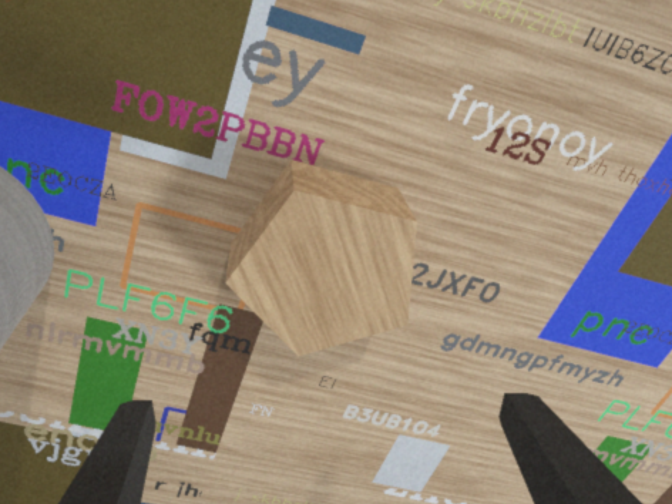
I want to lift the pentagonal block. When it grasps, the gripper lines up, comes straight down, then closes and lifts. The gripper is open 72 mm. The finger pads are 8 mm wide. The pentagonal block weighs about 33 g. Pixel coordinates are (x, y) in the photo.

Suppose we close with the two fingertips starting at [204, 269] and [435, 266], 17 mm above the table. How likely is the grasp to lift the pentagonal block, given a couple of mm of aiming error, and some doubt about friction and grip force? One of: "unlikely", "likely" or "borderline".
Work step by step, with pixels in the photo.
Way in: clear.
The fingers overlap it by 7 mm from their tips.
Width at the pads: 55 mm
Once gripped, the pads press on it head-on.
Weight: about 33 g
Center of mass: [324, 258], 4 mm horizontally from the middle of where it's gripped
The pads can hold that.
Answer: likely
